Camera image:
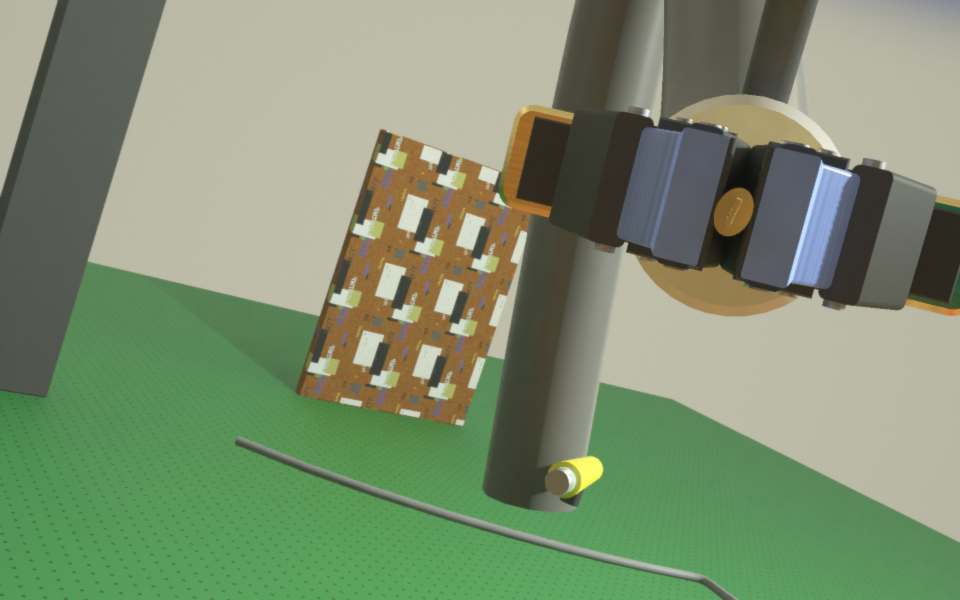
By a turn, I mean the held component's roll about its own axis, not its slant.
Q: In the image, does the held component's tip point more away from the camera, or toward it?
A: toward

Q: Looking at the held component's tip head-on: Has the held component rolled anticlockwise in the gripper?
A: no

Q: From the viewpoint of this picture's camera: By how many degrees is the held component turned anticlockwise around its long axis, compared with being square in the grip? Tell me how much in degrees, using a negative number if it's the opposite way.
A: -11.0

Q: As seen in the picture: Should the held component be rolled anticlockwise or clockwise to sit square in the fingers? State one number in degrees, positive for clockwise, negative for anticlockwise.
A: -11.0

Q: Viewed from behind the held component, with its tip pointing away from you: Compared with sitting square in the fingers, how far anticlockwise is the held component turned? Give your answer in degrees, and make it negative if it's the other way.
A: 11.0
